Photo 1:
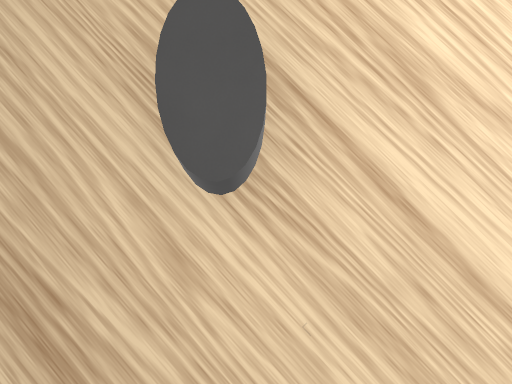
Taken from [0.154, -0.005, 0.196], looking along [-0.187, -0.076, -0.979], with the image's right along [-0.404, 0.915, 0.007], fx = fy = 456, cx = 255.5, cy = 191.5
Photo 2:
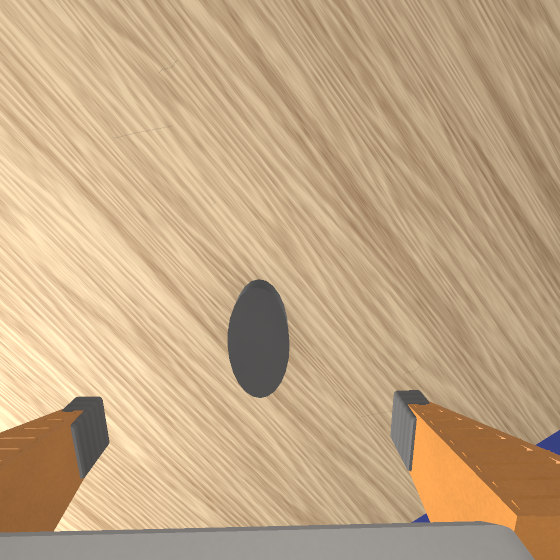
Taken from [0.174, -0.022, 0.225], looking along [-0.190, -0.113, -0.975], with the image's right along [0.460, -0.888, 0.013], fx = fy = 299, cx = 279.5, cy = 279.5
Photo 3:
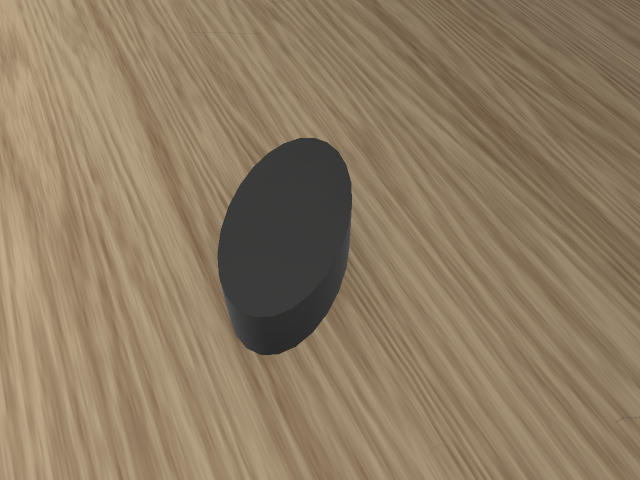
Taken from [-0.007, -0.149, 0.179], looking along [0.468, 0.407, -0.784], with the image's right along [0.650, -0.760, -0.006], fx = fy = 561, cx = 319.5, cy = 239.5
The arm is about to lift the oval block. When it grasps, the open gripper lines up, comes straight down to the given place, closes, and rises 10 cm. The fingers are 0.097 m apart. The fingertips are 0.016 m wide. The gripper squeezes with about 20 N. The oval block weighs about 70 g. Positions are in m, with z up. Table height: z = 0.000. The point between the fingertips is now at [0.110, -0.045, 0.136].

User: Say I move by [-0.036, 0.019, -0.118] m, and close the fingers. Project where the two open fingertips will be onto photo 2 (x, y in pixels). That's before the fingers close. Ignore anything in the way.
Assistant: [153, 340] and [283, 337]

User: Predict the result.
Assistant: A finger hits the oval block on the way in.

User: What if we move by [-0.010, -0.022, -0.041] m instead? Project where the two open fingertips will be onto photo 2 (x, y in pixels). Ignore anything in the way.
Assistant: [189, 397] and [387, 393]

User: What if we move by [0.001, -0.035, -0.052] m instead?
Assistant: [227, 376] and [412, 373]

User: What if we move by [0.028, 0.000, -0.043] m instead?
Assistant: [178, 310] and [388, 307]

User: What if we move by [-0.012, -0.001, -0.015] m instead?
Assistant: [118, 419] and [362, 414]

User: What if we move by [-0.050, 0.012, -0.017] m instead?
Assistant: [61, 473] and [291, 468]

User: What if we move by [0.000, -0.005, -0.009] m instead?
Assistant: [131, 408] and [392, 403]
